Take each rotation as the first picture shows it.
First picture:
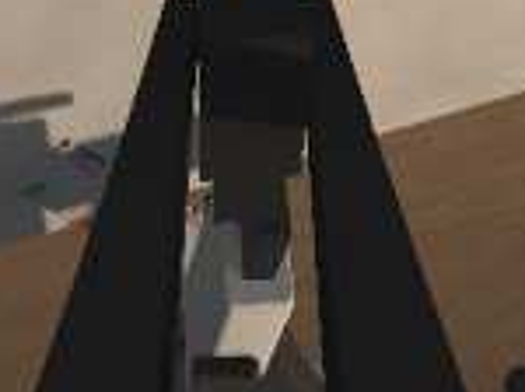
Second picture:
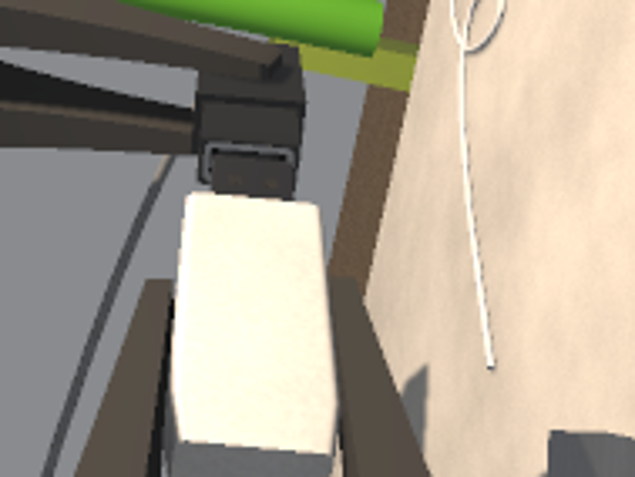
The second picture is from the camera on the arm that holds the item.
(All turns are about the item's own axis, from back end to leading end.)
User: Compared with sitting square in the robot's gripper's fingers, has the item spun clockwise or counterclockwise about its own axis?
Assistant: counterclockwise

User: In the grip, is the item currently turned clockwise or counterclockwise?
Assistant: counterclockwise
